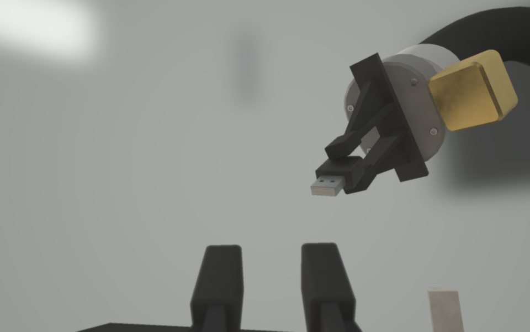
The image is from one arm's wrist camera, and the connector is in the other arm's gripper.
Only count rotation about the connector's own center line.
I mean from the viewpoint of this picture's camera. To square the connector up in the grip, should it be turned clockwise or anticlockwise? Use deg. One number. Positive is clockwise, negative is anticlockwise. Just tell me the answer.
-16.4
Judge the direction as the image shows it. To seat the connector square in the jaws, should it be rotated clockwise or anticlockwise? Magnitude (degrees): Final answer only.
anticlockwise, 16.4°
